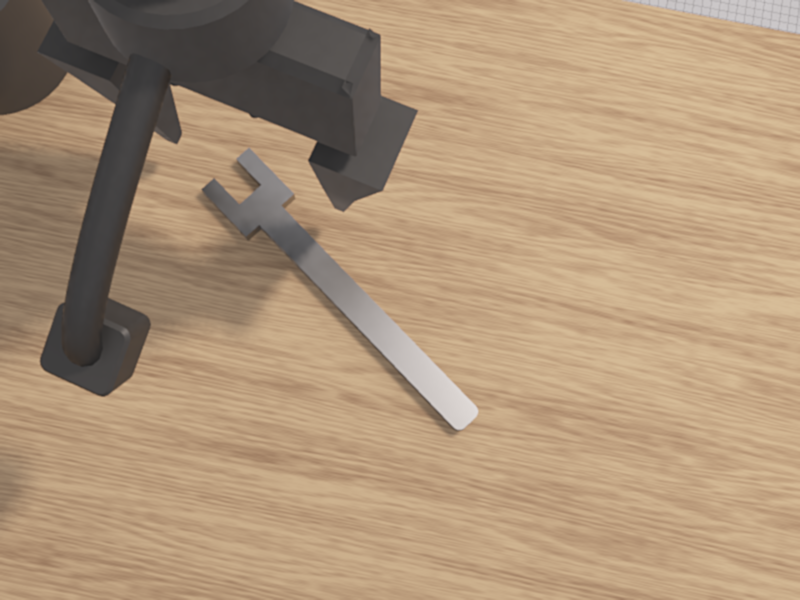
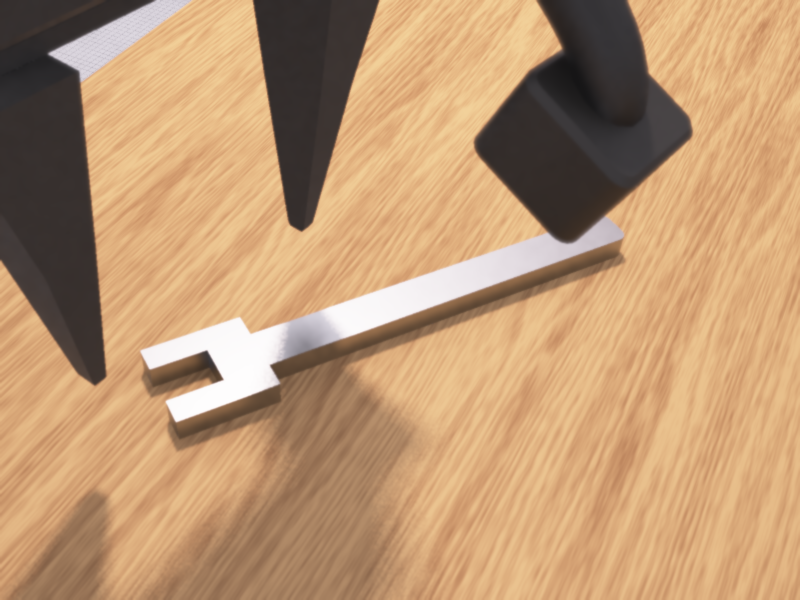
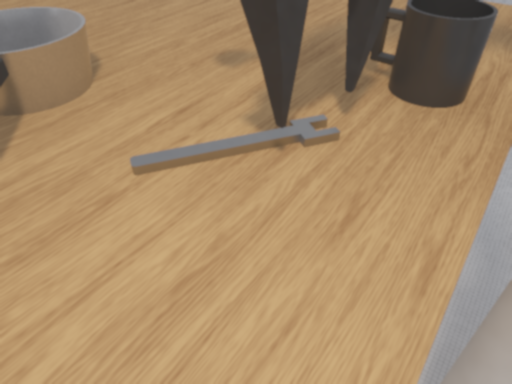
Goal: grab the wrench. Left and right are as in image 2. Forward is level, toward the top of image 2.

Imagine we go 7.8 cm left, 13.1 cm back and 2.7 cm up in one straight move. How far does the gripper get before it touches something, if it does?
About 7.6 cm
